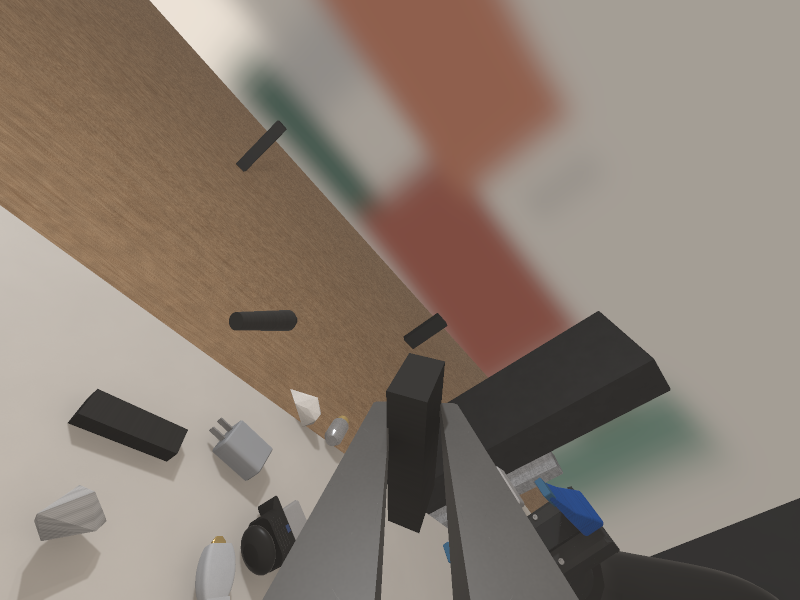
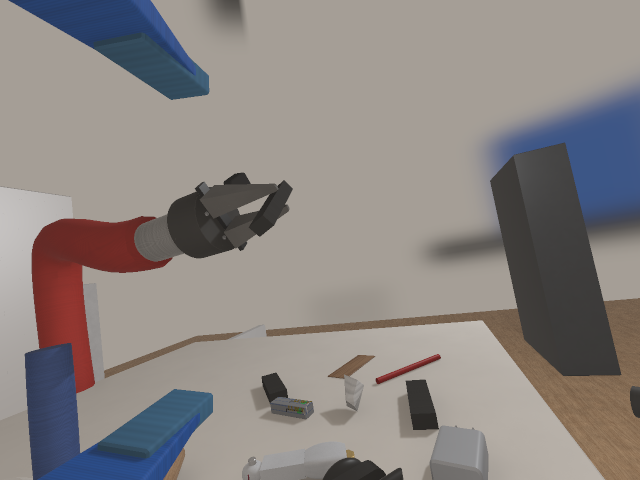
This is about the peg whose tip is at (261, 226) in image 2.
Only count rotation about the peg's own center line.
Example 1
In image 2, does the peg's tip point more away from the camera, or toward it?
Toward
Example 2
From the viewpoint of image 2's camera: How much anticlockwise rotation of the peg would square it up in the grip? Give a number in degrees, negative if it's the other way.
-20
